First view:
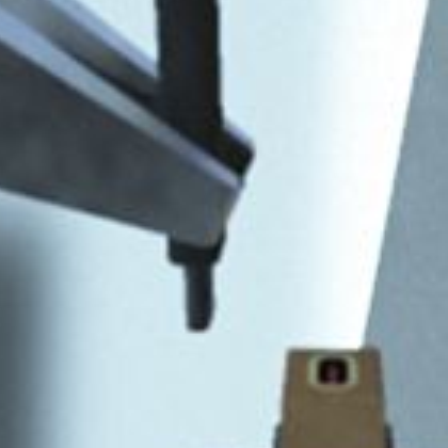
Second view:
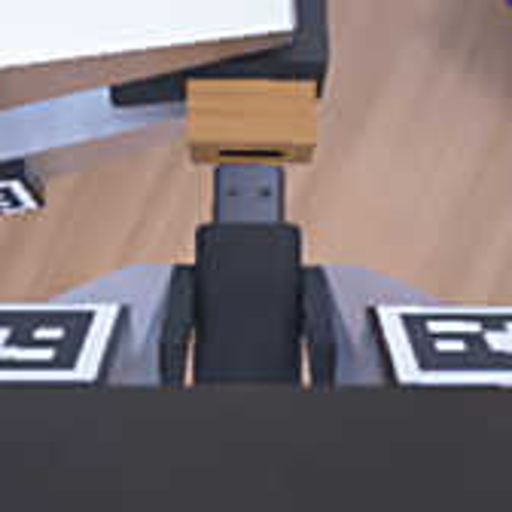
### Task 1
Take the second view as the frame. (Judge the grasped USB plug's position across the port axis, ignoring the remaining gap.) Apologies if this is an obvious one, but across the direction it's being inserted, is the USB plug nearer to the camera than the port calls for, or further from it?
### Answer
nearer
